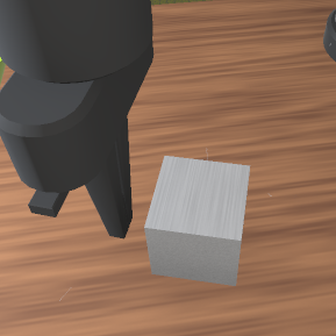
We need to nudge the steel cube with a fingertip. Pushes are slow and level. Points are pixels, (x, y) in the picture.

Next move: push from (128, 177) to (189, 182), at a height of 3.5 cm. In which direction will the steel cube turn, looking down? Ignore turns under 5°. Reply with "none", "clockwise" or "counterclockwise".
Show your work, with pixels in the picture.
In the picture, it goes mostly right.
The center of mass is at (200, 220). Projected to the push's height, it's at (200, 208).
The push's line passes above the center of mass.
Pushing right, above the center of mass, turns it clockwise.
Answer: clockwise
